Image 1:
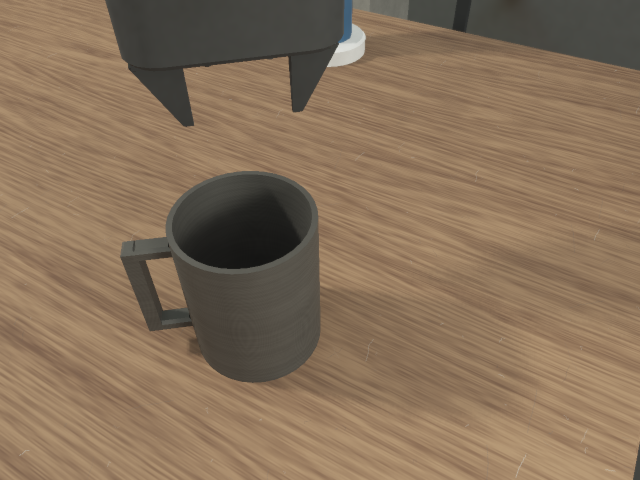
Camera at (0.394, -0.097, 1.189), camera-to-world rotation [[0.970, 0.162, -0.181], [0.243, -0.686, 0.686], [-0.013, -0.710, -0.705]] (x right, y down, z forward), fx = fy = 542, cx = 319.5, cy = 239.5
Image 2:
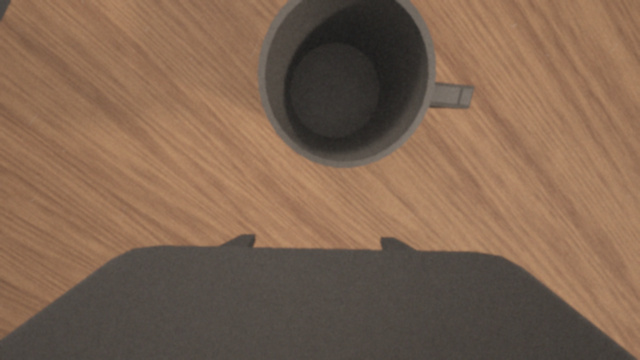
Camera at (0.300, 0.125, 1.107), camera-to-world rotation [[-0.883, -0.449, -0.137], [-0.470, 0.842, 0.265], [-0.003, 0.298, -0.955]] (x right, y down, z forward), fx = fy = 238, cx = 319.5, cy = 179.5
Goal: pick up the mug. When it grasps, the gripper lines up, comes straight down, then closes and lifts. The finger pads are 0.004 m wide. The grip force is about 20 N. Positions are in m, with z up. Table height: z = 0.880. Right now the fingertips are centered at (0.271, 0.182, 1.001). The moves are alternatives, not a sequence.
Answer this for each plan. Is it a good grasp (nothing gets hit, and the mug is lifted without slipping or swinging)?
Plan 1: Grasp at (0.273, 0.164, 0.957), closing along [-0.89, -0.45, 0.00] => No
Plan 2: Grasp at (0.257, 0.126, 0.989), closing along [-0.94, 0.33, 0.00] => No
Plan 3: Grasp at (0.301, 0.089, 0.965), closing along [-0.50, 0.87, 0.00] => Yes
